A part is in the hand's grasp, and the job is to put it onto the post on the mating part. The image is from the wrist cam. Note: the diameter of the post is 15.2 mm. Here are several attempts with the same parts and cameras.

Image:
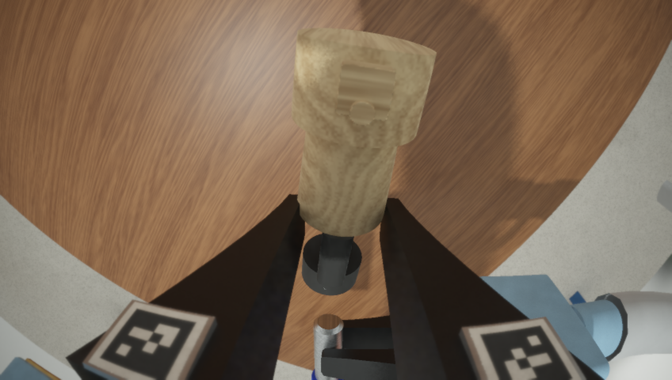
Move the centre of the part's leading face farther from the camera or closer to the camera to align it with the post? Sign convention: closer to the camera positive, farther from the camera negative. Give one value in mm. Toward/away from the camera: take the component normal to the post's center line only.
5
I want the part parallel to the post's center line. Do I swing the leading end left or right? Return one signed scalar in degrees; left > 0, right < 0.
-5
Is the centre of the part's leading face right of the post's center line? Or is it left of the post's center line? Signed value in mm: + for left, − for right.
0
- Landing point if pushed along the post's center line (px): (328, 315)

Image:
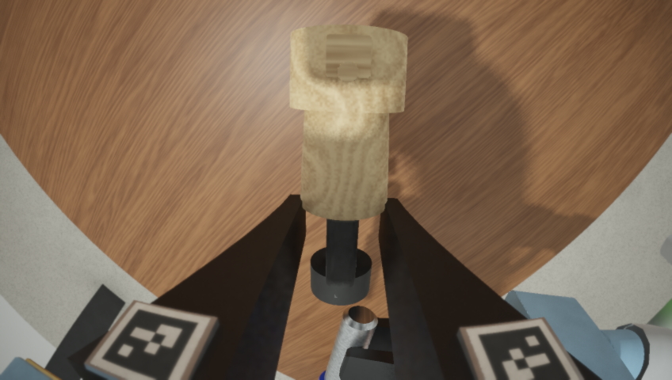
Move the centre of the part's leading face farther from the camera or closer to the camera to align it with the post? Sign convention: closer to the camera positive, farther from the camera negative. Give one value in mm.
9
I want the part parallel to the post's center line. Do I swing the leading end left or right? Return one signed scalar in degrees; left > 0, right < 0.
9
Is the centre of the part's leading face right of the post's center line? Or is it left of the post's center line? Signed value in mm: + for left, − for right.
12
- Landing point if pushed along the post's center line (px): (338, 294)

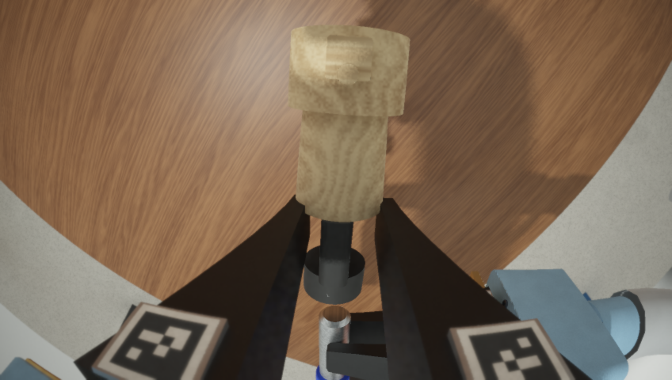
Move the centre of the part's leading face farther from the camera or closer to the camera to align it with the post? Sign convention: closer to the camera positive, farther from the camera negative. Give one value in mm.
1
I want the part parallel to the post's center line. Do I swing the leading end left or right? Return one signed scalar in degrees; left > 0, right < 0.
-2
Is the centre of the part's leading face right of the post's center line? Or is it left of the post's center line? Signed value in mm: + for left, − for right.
1
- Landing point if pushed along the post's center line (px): (332, 311)

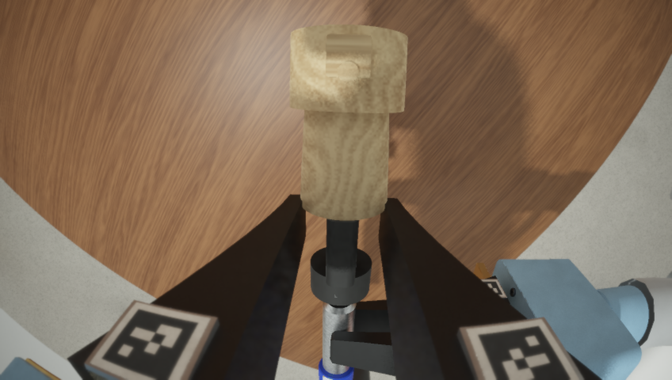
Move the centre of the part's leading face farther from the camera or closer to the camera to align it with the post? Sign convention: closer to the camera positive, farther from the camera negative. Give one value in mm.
0
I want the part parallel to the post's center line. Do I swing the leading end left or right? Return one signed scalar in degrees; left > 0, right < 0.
0
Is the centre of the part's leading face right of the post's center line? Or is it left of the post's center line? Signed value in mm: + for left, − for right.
0
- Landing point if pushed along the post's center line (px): (339, 300)

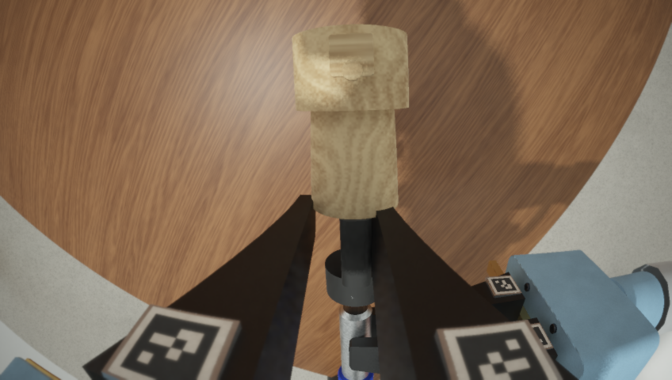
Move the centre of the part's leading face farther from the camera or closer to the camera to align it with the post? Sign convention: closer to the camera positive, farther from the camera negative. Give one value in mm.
0
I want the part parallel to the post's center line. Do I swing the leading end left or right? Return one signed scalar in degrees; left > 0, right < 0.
0
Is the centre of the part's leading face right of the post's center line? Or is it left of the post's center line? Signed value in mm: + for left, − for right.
0
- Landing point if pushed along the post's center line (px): (356, 306)

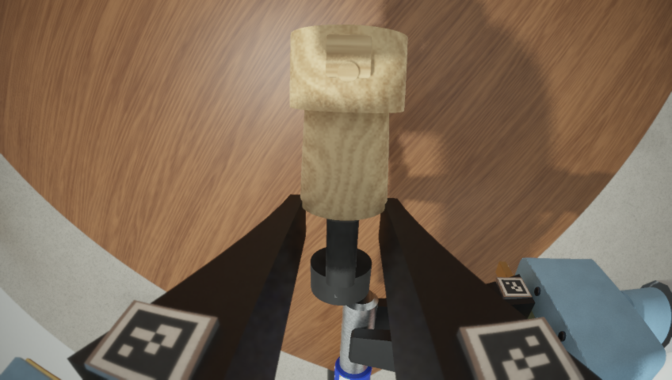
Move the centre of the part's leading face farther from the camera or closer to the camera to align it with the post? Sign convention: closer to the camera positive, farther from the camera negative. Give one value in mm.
3
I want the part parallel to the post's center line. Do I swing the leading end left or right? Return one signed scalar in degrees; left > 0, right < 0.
0
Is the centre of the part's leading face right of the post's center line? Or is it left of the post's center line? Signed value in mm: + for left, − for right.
9
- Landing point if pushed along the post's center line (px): (339, 289)

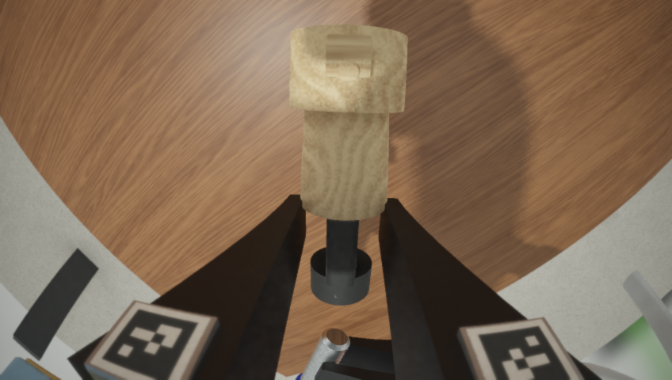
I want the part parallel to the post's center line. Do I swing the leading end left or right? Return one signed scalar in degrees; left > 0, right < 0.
16
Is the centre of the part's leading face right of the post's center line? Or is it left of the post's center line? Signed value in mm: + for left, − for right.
9
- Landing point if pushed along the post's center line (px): (319, 332)

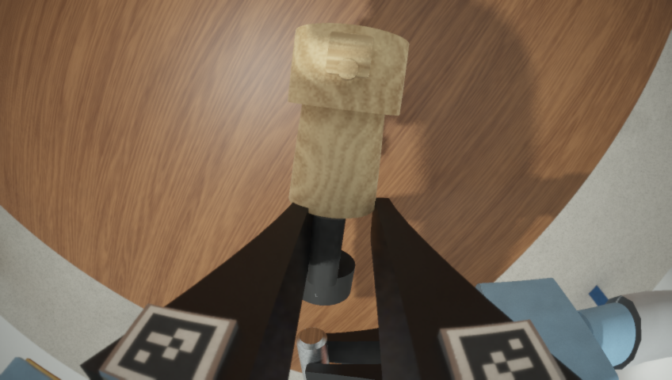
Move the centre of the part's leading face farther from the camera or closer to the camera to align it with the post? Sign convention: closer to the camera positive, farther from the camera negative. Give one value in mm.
2
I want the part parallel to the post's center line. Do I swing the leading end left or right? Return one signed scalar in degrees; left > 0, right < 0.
-9
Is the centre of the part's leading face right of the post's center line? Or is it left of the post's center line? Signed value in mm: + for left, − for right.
-7
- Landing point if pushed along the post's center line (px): (325, 331)
